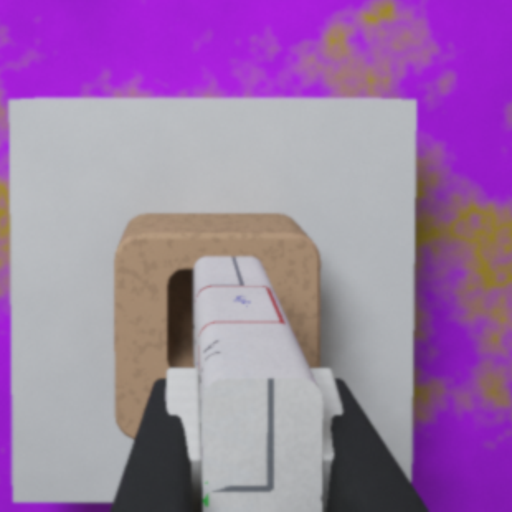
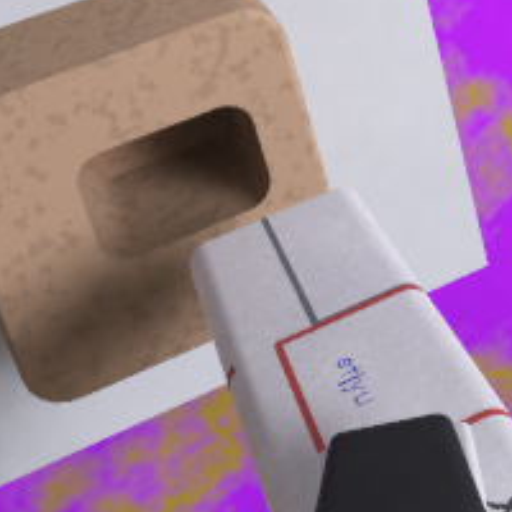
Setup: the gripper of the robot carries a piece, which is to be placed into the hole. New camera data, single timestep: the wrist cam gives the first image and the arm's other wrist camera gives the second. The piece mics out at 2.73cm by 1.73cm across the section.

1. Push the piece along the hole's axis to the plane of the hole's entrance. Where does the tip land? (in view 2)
(246, 184)
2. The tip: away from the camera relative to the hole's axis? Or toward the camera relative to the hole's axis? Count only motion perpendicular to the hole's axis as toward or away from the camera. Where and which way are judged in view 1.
toward
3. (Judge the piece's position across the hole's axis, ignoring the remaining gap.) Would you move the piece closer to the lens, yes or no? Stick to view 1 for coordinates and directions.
No
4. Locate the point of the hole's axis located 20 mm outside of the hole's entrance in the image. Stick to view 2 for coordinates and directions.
(199, 246)
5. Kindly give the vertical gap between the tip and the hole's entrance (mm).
25 mm
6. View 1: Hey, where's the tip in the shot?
(228, 310)
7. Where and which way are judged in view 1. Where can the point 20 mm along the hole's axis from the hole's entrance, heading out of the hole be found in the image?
(206, 348)
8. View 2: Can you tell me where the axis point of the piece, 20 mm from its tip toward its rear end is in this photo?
(326, 346)
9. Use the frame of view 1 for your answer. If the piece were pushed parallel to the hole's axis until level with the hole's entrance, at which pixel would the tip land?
(222, 283)
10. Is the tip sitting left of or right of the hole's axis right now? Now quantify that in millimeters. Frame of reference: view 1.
right, 7 mm
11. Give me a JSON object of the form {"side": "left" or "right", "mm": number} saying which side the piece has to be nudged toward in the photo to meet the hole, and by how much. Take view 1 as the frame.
{"side": "left", "mm": 7}
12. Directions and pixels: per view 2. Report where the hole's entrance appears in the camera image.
(177, 182)
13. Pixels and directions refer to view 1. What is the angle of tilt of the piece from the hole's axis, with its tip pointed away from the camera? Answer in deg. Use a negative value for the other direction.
0
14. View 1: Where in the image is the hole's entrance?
(203, 322)
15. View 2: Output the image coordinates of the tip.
(285, 262)
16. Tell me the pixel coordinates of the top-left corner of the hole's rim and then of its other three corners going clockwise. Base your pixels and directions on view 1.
(166, 268), (240, 268), (240, 376), (166, 376)
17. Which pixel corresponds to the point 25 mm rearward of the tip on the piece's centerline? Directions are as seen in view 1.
(236, 347)
